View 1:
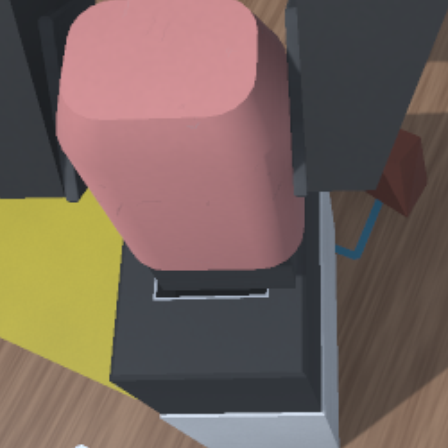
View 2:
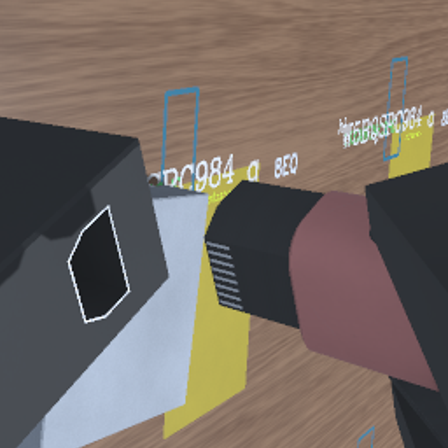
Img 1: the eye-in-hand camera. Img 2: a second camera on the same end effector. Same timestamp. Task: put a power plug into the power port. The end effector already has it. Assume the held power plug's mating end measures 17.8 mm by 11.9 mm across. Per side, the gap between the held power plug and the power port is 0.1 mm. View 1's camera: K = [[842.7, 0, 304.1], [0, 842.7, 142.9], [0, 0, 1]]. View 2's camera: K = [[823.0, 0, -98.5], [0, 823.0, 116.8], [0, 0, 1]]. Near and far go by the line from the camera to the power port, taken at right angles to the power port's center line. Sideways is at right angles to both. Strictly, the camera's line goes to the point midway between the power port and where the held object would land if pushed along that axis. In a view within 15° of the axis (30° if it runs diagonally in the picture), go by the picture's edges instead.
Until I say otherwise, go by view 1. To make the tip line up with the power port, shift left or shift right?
left
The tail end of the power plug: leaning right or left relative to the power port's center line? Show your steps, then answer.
Tip at (231, 247)
30 mm back along its center line: (194, 147)
If it were straight, that would be at (185, 154)
The difference has a component of 10.8 px right
At about 9.58 px/mm, that's 10.8 / 9.58 = 1.1 mm
Its tail end leans asin(1.1 / 30) = 2° that way, so its tip points left
Answer: right
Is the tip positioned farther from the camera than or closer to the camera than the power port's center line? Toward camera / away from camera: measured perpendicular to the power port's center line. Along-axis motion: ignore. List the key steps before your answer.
View 1: tip at (231, 247), power port at (212, 260)
View 2: tip at (231, 249), power port at (98, 270)
Let g be the gap along the axis, d the offset away from view 1's camera, and s the offset to the right in view 1
s ≈ 3.3 mm
In view 1 it looks 0.1 mm out along the axis: 0.36 g + 0.93 d - 0.03 s = 0.1
In view 2 it looks 17.9 mm out along the axis: 0.84 g - 0.14 d - 0.53 s = 17.9
Solving: g = 22.0 mm, d = -8.3 mm
Answer: closer
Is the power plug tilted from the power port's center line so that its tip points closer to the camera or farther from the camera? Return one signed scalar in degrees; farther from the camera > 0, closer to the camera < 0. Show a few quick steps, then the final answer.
If it were straight, the power plug would be seen about 21° from end-on
It's seen about 22° from end-on
Its tail end leans 22 - 21 = 1° farther from the camera, so its tip points closer to the camera
Answer: -1
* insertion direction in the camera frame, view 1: [0.08, 0.44, 0.89]
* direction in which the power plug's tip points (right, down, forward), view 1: [0.06, 0.46, 0.88]
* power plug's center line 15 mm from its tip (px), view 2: (333, 273)
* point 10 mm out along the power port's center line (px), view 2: (149, 286)
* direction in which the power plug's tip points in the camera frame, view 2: [-0.62, -0.10, 0.78]
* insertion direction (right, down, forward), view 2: [-0.65, -0.11, 0.75]
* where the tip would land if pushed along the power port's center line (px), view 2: (108, 218)
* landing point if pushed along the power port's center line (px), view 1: (253, 293)
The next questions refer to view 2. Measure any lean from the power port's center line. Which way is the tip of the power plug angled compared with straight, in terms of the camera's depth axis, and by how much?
Away from the camera, 2°
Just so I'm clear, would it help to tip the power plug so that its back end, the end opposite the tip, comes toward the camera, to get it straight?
No
